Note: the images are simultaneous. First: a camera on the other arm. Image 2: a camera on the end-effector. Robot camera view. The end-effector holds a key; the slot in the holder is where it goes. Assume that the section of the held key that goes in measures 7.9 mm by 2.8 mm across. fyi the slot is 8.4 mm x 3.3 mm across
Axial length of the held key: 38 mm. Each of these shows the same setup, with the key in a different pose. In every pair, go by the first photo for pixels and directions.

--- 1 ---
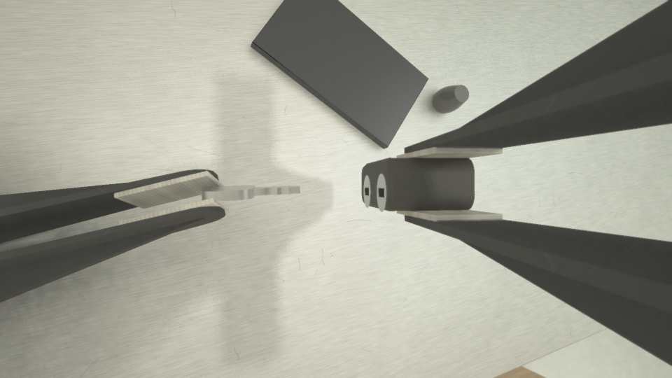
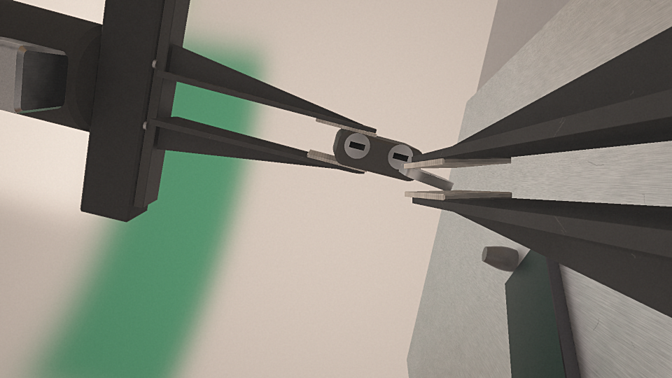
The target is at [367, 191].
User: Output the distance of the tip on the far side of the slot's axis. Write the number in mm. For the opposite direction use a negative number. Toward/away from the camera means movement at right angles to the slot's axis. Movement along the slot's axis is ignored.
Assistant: -2.1
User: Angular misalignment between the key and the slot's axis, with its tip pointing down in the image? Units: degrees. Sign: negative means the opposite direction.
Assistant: -2
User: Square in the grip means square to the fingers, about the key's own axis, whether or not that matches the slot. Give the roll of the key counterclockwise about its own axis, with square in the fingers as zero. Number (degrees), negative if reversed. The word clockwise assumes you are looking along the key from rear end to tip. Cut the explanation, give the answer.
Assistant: -21
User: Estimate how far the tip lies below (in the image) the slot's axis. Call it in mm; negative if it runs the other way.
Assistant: -1.1
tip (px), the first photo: [299, 189]
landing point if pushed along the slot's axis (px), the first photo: [368, 188]

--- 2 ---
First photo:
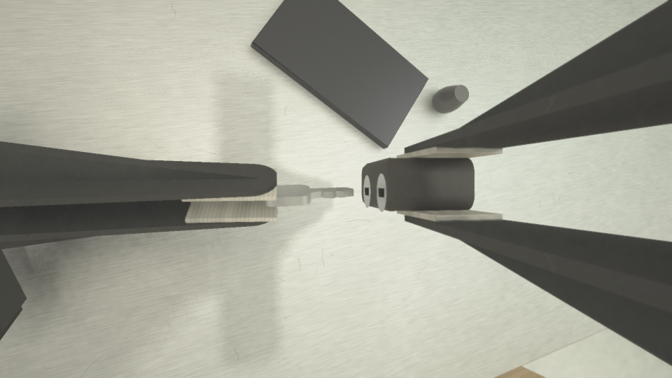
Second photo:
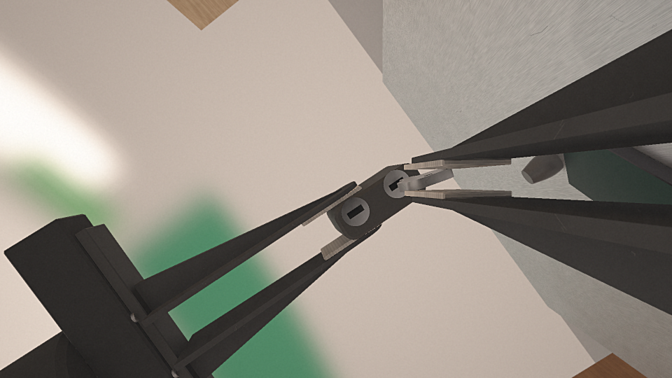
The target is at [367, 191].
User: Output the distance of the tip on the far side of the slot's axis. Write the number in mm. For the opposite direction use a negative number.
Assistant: 1.4
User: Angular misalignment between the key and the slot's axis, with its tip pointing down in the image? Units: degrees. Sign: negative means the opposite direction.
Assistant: -2
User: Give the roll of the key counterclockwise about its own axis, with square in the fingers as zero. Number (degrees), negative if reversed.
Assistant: 17
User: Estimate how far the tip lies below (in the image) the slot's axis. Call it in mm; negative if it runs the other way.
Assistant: 0.2
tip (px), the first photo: [353, 192]
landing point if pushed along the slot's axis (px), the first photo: [366, 192]

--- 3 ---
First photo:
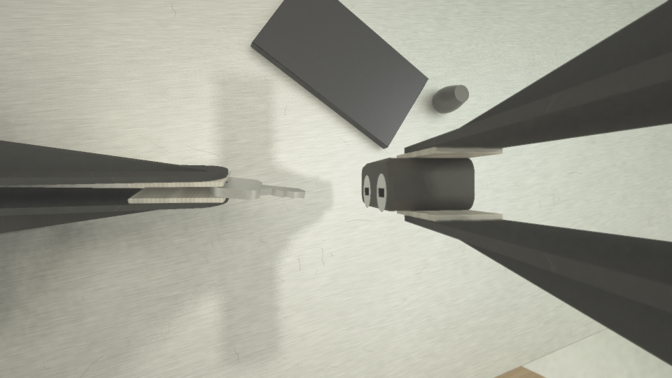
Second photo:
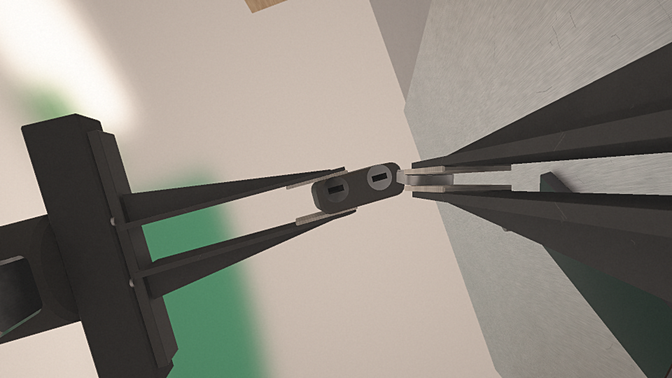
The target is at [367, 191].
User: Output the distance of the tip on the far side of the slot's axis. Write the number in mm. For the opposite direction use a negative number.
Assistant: 3.1
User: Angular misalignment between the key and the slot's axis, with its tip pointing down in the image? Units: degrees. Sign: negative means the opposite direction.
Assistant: 6
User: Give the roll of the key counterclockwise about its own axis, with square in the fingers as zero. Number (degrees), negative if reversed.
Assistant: 0
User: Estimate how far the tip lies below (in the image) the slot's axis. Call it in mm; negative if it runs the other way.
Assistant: 1.0
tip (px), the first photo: [304, 194]
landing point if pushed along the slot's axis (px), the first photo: [365, 193]

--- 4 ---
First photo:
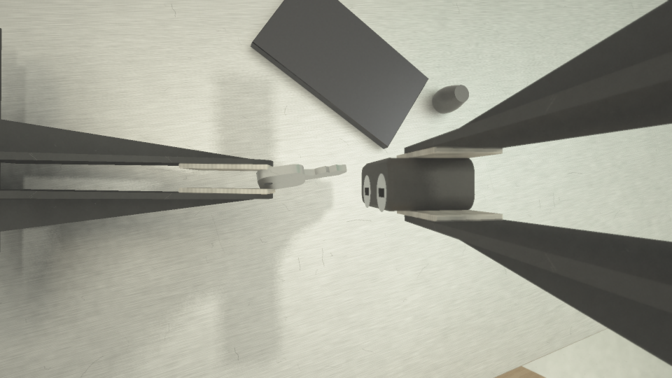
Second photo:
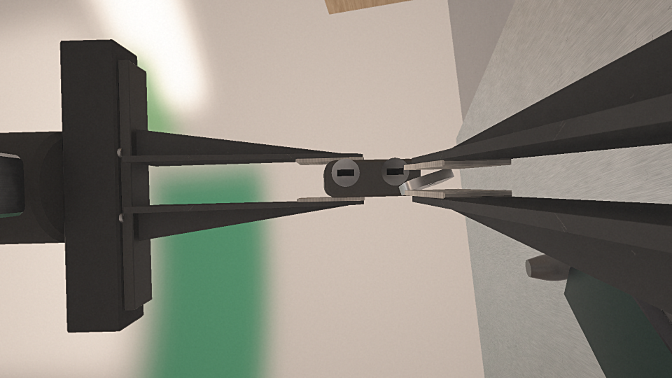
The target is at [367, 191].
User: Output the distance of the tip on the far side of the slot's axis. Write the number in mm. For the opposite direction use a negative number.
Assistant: 4.8
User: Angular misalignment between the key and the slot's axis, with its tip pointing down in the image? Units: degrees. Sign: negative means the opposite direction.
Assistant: -8
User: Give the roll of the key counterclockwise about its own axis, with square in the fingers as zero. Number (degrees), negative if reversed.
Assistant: 16
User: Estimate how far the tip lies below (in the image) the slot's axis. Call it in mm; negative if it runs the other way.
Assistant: -10.0
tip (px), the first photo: [346, 168]
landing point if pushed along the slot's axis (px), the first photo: [364, 168]

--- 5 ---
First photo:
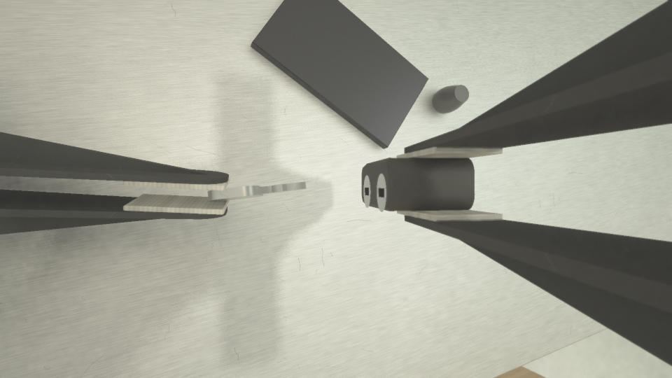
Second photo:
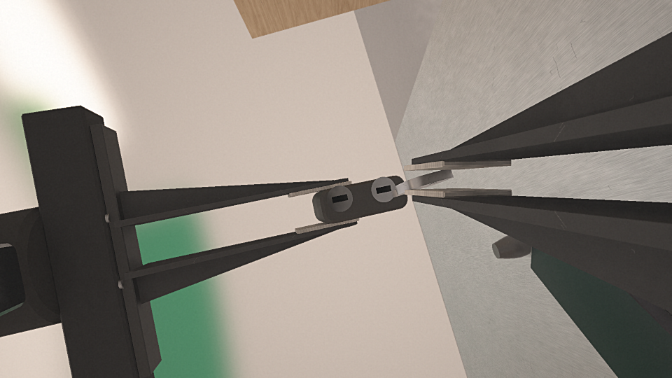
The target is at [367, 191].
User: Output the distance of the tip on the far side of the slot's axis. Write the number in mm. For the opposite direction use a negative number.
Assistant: -4.3
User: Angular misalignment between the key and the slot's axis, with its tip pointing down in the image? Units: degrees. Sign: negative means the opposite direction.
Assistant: -7
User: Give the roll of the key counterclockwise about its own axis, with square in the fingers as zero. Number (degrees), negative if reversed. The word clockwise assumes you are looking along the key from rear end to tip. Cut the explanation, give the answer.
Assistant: 13
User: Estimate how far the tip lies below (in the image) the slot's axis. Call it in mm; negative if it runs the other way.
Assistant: -2.8
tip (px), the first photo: [305, 185]
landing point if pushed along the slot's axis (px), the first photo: [369, 184]
